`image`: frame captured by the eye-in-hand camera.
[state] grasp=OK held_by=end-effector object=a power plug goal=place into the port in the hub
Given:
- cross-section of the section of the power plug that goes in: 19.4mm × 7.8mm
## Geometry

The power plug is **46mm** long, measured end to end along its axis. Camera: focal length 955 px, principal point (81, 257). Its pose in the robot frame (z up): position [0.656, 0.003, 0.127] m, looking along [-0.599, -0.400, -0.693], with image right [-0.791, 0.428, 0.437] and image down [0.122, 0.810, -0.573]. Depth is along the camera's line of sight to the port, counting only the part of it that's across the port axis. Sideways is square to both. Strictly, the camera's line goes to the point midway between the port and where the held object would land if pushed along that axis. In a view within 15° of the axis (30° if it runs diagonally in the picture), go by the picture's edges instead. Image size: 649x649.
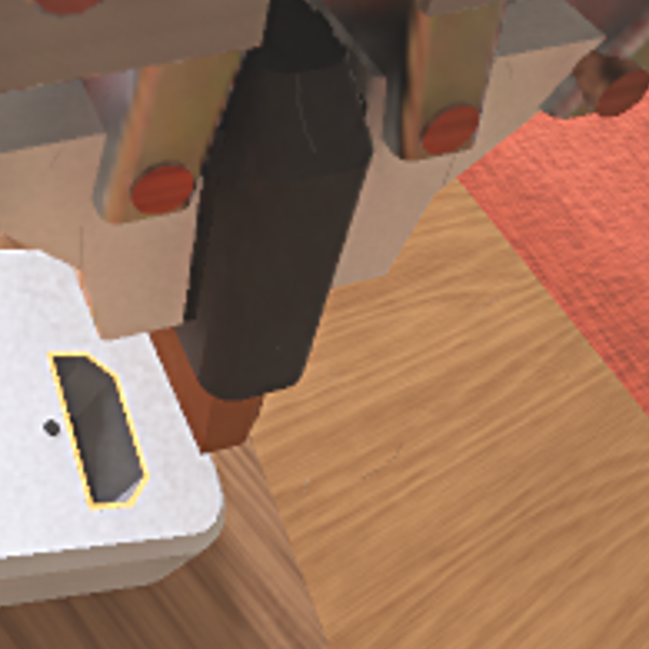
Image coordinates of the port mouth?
(100, 426)
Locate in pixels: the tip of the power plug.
(201, 372)
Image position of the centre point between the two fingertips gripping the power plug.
(218, 248)
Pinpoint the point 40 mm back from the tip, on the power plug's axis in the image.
(254, 72)
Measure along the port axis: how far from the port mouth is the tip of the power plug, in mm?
21.4 mm
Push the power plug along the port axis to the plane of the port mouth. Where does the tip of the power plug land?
(110, 456)
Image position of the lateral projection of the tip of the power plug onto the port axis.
(187, 338)
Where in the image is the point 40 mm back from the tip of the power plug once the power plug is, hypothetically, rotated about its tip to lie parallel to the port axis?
(464, 125)
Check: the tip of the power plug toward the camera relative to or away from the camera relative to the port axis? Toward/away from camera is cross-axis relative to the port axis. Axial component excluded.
Toward
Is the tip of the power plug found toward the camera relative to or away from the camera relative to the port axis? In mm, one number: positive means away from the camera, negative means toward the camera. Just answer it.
-2.1
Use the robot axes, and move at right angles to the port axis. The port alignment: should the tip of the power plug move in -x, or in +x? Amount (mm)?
-x, 0.7 mm
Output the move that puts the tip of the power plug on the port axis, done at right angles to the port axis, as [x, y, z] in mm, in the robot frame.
[-0.7, -4.1, 0.0]
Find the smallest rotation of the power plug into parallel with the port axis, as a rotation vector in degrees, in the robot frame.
[-14, -21, 0]
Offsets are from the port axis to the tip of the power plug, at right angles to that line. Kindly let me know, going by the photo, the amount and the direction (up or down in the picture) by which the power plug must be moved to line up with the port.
Up, 3.6 mm
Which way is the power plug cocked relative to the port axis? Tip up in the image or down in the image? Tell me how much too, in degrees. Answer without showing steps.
Down, 21°
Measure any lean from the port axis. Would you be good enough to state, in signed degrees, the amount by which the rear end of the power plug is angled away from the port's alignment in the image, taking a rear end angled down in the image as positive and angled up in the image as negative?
-21°
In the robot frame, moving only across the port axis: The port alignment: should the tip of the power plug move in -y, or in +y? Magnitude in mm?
-y, 4.1 mm
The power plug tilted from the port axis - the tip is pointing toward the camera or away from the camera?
Away
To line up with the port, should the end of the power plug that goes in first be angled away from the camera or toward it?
toward
